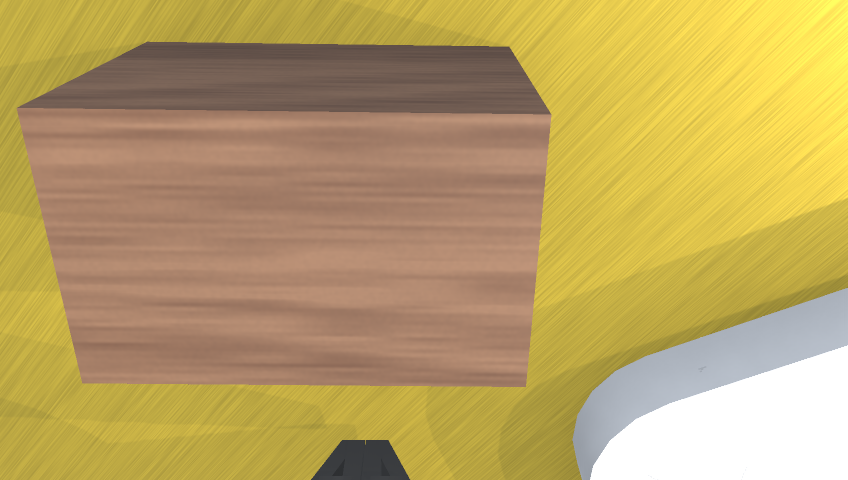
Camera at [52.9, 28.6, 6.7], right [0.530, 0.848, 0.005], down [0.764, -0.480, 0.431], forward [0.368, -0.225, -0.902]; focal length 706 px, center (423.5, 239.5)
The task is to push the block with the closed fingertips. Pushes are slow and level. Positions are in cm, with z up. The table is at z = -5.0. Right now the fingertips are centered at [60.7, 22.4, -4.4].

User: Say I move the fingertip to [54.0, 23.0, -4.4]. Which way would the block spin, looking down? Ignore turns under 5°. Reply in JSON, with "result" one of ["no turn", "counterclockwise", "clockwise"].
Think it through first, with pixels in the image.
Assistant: The push goes from [365, 449] to [168, 168].
In the image, it goes mostly up.
The center of mass is at [317, 197]. Projected to the push's height, it's at [328, 165].
The push's line passes left of the center of mass.
Pushing up, left of the center of mass, turns it clockwise.
Answer: {"result": "clockwise"}
